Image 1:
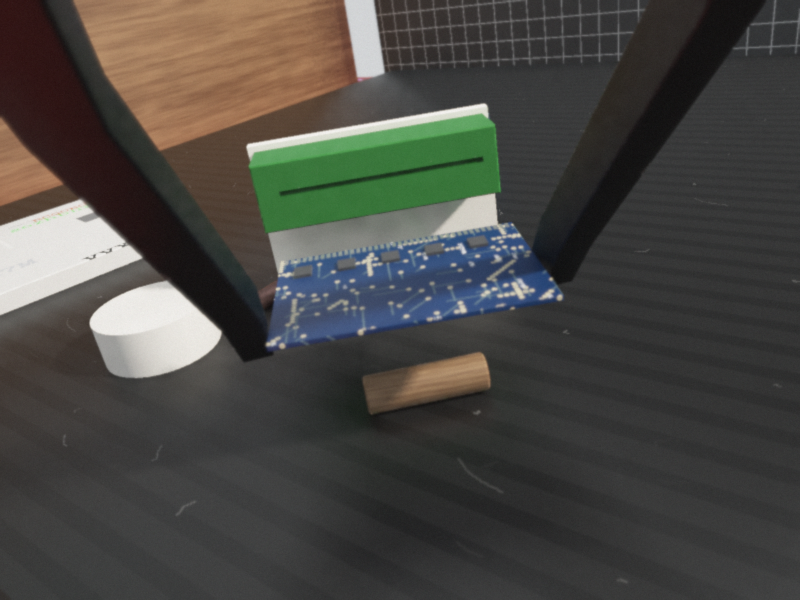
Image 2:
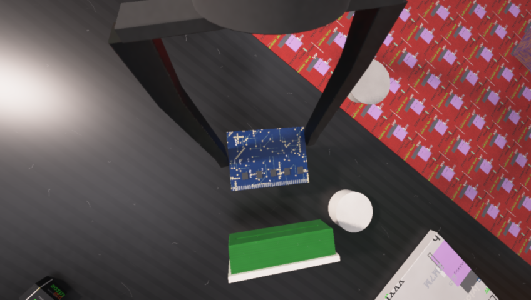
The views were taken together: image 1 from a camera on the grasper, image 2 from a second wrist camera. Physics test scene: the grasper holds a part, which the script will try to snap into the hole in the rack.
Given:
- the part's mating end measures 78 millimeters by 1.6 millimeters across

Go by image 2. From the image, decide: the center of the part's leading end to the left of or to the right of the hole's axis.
left
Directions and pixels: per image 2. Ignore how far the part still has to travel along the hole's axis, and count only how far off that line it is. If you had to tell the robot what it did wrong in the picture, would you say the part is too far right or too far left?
I'd say it's too far left.
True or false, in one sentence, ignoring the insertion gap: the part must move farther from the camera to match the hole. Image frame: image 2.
False, it must not move farther from the camera.
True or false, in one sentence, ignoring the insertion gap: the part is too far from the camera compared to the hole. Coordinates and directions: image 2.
True, it is too far from the camera.
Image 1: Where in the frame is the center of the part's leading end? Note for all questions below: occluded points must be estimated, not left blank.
(396, 243)
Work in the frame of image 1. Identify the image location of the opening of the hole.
(381, 176)
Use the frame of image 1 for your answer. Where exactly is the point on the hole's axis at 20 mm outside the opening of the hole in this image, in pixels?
(386, 192)
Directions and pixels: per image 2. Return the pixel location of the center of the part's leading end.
(271, 186)
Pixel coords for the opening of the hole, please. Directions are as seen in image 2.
(278, 231)
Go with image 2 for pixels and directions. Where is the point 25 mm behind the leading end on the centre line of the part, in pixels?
(268, 161)
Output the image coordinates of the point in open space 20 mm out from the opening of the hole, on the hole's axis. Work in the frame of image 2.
(275, 210)
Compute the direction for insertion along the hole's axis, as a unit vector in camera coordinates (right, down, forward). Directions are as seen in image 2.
[0.10, 0.99, -0.02]
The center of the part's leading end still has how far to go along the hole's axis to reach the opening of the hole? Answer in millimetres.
40.4 mm
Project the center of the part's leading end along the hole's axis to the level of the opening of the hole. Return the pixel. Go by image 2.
(275, 227)
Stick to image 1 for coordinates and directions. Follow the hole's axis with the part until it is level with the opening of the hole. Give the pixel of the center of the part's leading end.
(386, 206)
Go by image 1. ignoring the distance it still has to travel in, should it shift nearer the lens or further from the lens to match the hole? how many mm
nearer the lens, 11.8 mm
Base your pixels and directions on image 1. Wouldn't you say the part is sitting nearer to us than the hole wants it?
No
